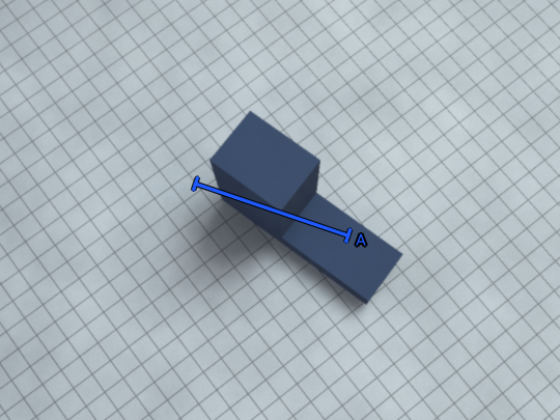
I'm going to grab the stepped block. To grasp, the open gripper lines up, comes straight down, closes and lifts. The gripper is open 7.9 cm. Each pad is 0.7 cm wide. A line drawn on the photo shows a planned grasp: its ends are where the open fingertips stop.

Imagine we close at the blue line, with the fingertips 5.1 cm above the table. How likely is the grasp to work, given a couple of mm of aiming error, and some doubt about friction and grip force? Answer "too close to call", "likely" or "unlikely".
unlikely
